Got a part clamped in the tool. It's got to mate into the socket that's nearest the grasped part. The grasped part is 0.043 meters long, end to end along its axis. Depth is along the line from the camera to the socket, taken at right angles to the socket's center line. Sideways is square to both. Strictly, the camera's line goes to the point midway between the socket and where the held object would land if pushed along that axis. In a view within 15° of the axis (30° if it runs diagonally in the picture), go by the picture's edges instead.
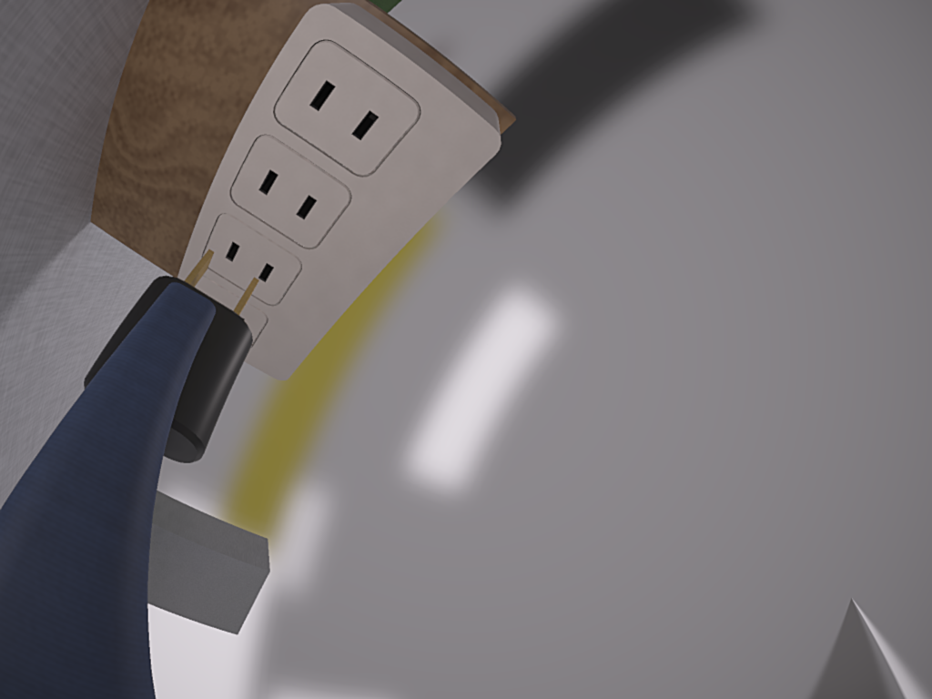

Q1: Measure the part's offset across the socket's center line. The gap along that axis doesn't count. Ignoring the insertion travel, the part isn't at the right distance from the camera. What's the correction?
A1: Bring it closer to the camera.

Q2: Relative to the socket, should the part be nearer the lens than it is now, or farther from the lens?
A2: Nearer

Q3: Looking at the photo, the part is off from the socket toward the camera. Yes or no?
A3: No
